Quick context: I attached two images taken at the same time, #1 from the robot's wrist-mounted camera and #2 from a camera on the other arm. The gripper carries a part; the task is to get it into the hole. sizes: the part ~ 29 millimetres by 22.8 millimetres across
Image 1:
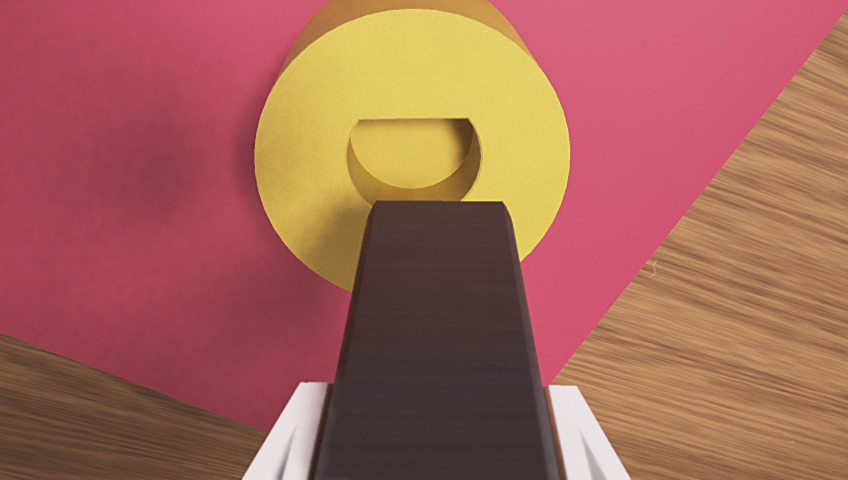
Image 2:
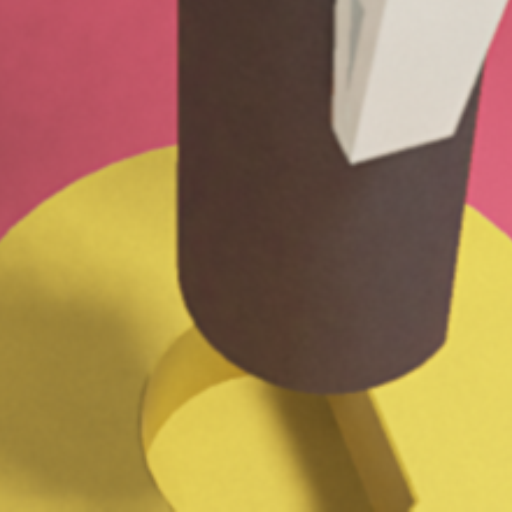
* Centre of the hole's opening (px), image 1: (413, 159)
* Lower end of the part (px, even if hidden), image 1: (439, 236)
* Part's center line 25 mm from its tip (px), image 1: (438, 307)
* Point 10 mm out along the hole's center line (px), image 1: (415, 176)
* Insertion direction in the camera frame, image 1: [-0.04, -0.47, 0.88]
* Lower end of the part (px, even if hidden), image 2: (322, 273)
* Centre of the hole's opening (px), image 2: (287, 424)
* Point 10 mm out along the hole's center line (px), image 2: (293, 381)
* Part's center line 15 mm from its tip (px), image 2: (328, 186)
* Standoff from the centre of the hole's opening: 39.7 mm
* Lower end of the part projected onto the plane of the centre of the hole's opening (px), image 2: (298, 453)
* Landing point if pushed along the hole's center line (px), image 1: (429, 159)
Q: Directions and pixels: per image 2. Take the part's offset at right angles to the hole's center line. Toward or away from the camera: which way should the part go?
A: Away from the camera
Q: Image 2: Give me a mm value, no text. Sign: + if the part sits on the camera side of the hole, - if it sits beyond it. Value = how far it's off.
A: 3.4
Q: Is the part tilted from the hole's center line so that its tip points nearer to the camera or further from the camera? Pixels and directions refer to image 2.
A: Nearer
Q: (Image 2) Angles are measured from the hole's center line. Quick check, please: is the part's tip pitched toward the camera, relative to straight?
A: Yes
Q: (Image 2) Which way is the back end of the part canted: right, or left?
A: It's canted left.
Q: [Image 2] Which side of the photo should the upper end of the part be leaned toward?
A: The right.
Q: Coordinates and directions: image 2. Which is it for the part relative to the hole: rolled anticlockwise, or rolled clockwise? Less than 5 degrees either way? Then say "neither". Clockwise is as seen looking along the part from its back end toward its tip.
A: neither
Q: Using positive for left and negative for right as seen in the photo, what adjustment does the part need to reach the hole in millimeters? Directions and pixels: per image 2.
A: +1.6 mm
